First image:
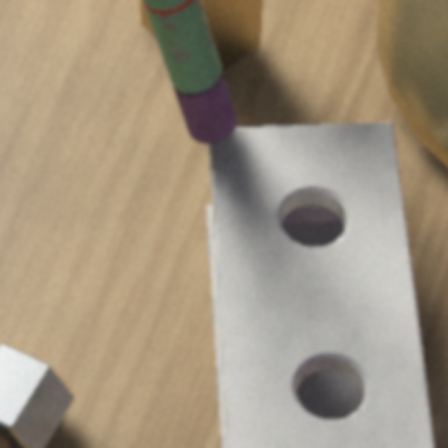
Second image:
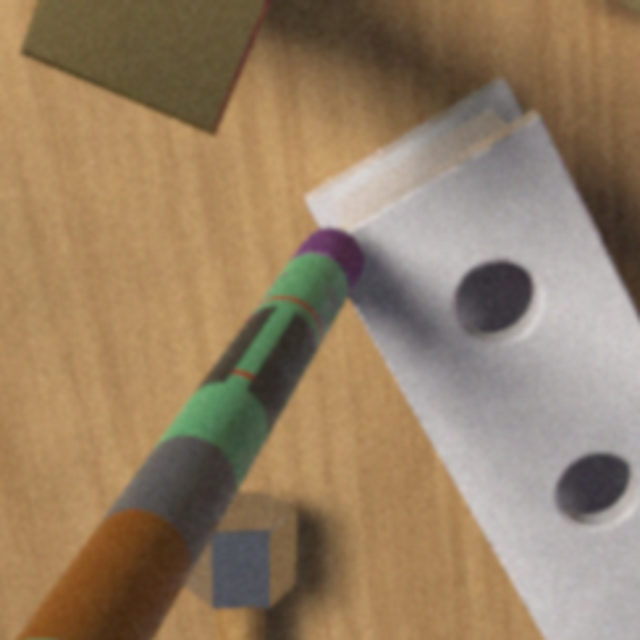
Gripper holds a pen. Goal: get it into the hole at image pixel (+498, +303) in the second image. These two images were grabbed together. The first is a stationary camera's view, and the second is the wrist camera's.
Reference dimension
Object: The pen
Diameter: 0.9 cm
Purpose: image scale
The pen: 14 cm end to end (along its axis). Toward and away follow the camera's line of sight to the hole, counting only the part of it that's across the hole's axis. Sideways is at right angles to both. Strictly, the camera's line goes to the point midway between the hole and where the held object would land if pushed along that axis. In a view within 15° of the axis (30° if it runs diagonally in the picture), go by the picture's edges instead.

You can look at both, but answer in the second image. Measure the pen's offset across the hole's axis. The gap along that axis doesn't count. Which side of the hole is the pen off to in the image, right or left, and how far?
Left, 18 mm

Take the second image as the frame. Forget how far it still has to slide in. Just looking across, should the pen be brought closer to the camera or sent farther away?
farther away

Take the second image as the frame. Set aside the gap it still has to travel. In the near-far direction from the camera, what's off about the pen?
It's too near the camera.

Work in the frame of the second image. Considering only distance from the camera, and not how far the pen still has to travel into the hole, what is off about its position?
It is too close to the camera

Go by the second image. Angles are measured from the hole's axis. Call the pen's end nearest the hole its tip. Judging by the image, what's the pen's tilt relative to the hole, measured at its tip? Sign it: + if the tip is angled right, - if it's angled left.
13°
